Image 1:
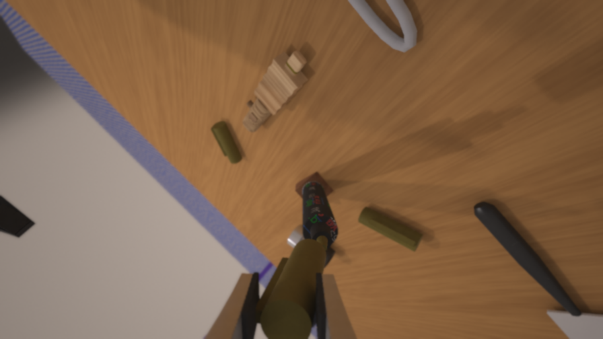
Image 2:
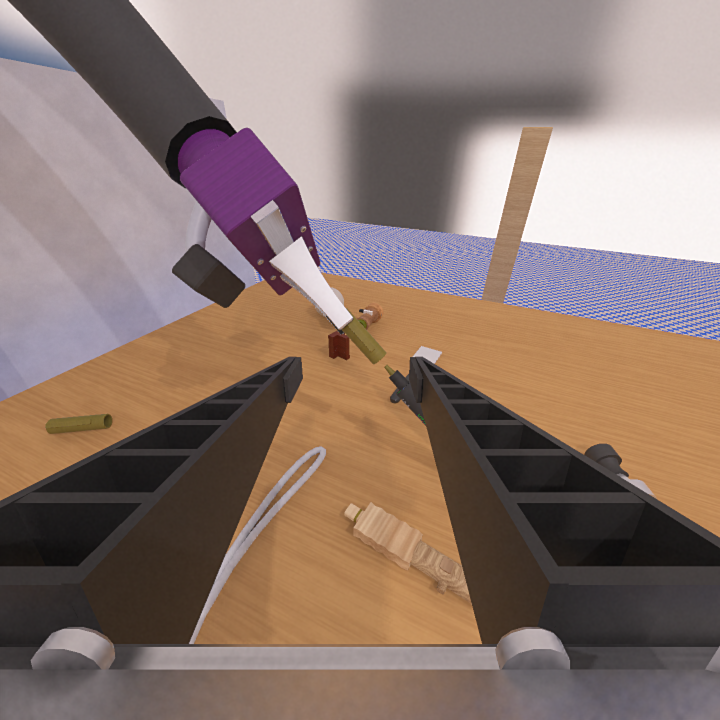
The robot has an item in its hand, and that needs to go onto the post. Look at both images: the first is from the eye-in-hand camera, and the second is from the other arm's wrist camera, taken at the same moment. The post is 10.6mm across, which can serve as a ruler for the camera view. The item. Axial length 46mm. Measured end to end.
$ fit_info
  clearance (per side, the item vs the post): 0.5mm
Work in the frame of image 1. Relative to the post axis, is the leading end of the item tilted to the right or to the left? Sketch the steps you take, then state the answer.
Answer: Leading end at (309, 254)
30 mm back along its center line: (296, 292)
If it were straight, that would be at (311, 292)
The difference has a component of 15.0 px to the left
At about 3.1 px/mm, that's 15.0 / 3.1 = 4.8 mm
Its tail end leans asin(4.8 / 30) = 9° that way, so its leading end points to the right
=> right

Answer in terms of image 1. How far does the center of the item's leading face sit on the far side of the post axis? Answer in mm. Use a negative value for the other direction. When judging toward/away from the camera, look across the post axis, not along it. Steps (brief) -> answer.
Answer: Image 1: leading end at (309, 254), post at (323, 248)
Image 2: leading end at (379, 358), post at (385, 365)
Let g be the gap along the axis, d the offset away from image 1's camera, and s the offset to the right in image 1
s ≈ -6.3 mm
In image 1 it looks 1.7 mm out along the axis: 0.38 g + 0.92 d + 0.06 s = 1.7
In image 2 it looks 7.0 mm out along the axis: 1.0 g + 0.01 d + 0.03 s = 7.0
Solving: g = 7.2 mm, d = -0.7 mm
=> -0.7

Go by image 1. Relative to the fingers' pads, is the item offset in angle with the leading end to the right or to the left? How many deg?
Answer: right, 9°

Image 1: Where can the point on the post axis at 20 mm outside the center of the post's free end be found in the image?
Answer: (327, 268)

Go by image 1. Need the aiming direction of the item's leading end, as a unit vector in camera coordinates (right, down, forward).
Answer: [0.18, -0.15, 0.97]

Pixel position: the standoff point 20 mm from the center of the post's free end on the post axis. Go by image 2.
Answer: (368, 347)

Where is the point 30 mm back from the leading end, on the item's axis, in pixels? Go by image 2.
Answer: (354, 330)

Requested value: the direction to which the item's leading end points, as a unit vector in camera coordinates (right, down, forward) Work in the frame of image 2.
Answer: [0.66, 0.74, 0.14]

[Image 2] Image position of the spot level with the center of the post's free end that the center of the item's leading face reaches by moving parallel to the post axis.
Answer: (386, 365)

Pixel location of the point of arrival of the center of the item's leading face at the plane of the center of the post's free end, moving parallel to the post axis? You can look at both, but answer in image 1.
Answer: (309, 248)

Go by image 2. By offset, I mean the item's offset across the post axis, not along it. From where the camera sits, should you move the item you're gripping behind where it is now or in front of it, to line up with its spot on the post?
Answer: Behind
